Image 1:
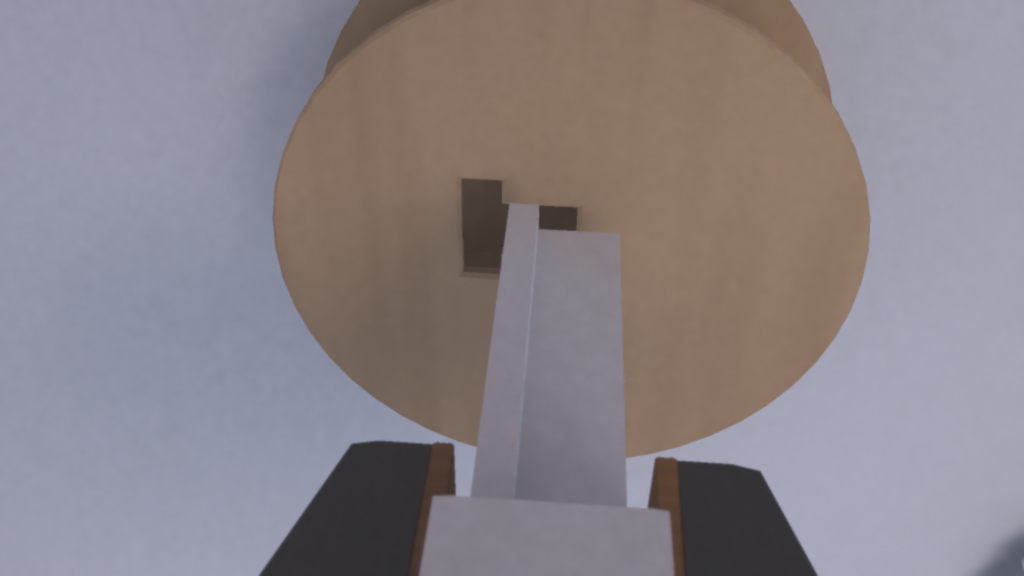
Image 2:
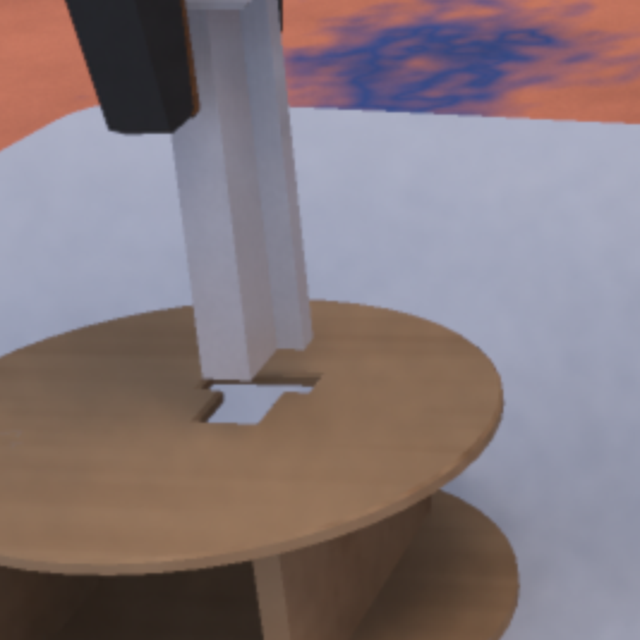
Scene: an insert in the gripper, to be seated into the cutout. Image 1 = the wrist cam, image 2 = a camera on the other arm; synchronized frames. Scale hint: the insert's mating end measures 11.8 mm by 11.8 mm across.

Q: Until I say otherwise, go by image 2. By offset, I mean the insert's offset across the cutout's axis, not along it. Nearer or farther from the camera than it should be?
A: nearer
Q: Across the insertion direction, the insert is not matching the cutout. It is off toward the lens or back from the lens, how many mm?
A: Toward the lens, 6 mm.
